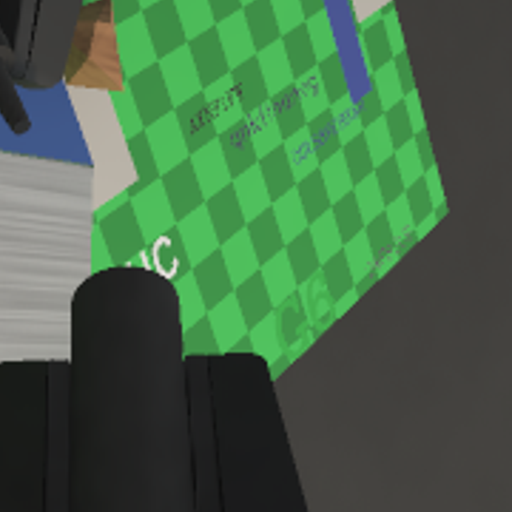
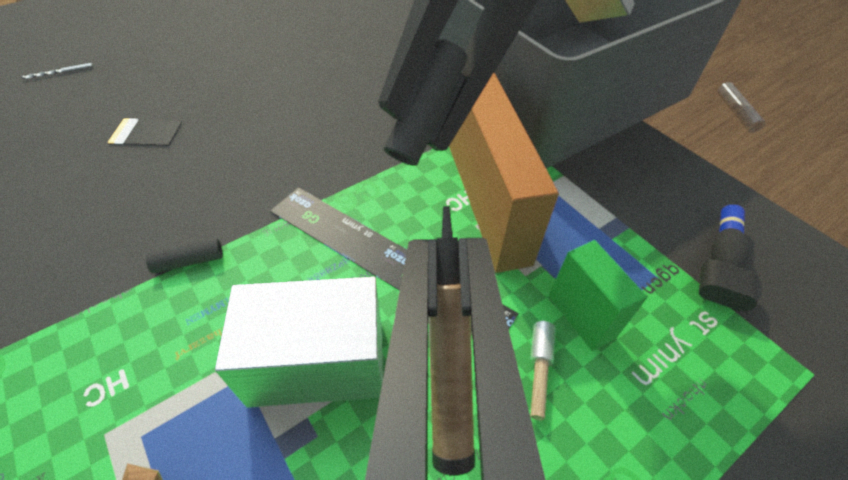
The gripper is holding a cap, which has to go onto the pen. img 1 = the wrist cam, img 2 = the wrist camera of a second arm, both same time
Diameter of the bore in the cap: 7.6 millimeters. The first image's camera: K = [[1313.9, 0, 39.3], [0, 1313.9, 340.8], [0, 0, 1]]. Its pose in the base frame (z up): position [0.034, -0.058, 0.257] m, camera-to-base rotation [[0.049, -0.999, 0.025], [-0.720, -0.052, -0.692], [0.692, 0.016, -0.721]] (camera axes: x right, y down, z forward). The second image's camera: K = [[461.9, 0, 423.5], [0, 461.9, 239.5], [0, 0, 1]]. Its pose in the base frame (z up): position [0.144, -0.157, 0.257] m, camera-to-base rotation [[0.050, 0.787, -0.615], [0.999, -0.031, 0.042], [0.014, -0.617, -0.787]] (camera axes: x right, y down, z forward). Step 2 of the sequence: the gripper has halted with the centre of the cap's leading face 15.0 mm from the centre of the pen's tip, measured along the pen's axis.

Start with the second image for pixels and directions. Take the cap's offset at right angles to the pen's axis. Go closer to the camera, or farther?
Closer.

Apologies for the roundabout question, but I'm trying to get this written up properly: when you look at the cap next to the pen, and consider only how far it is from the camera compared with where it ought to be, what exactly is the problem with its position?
It's too far from the camera

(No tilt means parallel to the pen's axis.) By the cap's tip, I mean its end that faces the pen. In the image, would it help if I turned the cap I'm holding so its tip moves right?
Yes

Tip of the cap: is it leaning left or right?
Left.

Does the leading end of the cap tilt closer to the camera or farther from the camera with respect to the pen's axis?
Closer
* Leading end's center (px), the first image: (125, 303)
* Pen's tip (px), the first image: (21, 127)
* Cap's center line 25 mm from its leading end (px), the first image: (132, 498)
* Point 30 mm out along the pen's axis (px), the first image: (155, 367)
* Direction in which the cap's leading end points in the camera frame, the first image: [0.02, -0.73, 0.69]
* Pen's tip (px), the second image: (446, 206)
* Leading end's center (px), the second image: (400, 157)
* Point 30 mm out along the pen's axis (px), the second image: (443, 98)
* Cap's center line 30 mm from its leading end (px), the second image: (442, 68)
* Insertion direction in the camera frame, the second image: [0.03, 1.00, 0.02]
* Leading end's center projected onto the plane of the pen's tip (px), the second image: (401, 208)
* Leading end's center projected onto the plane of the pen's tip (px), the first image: (65, 196)

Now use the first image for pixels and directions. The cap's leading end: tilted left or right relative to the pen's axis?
Right

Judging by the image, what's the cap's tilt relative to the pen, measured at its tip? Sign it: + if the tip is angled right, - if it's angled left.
19°
